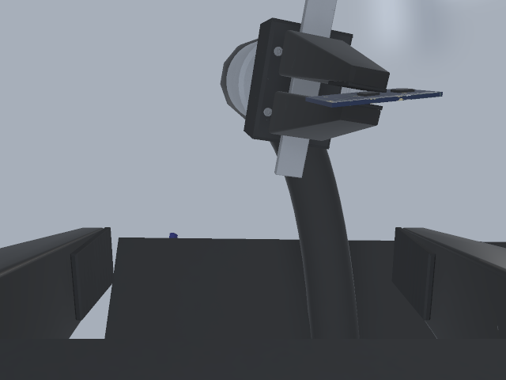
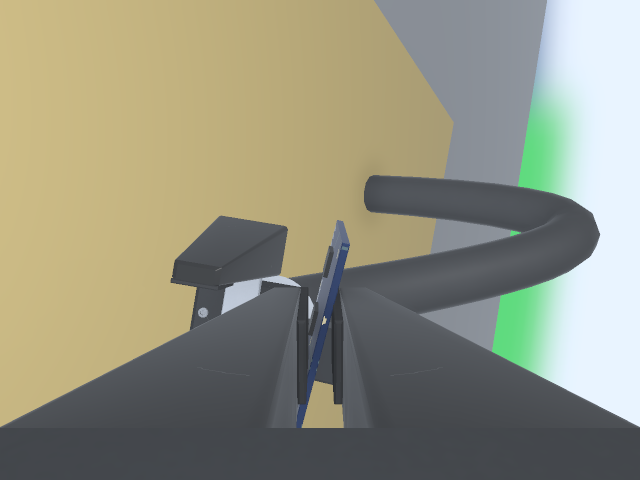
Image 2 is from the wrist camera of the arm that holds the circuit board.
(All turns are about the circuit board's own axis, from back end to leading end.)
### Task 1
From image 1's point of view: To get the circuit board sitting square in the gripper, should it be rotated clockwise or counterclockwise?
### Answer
Clockwise
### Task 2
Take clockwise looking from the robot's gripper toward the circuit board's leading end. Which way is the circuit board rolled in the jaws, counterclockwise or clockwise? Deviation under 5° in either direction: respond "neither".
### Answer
Clockwise
